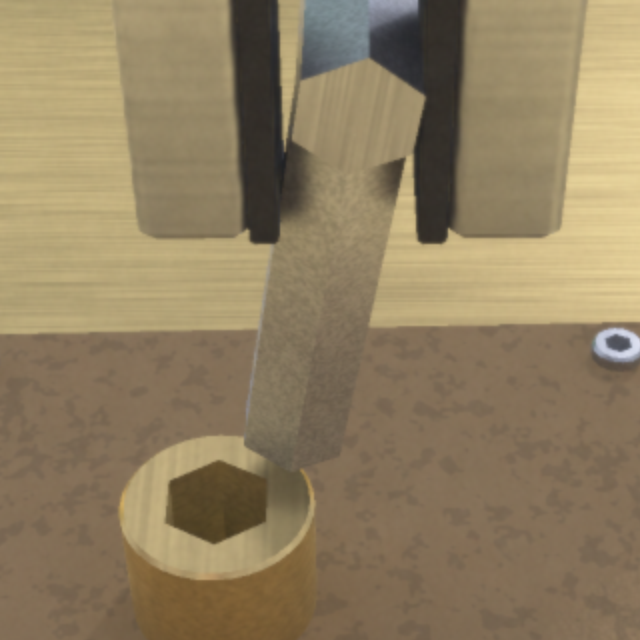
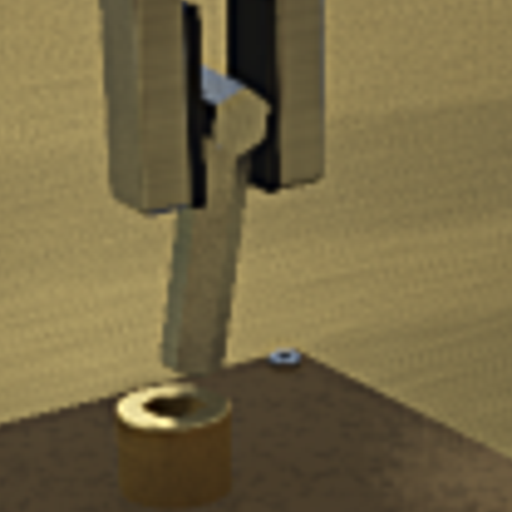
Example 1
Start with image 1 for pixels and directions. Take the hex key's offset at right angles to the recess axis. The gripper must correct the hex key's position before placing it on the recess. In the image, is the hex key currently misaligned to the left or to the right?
To the right
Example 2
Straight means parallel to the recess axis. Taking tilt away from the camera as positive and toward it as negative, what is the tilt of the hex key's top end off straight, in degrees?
-4°
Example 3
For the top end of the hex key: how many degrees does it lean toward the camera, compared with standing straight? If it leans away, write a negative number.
+4°
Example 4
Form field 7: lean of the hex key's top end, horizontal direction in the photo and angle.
Right, 8°
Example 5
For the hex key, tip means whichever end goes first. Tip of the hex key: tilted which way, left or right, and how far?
8° to the left
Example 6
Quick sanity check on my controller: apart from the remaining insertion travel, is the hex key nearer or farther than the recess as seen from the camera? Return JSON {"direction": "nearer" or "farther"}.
{"direction": "farther"}
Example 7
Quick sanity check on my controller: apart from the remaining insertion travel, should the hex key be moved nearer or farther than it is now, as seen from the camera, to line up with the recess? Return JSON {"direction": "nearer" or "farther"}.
{"direction": "nearer"}
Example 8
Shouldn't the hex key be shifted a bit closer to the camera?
Yes
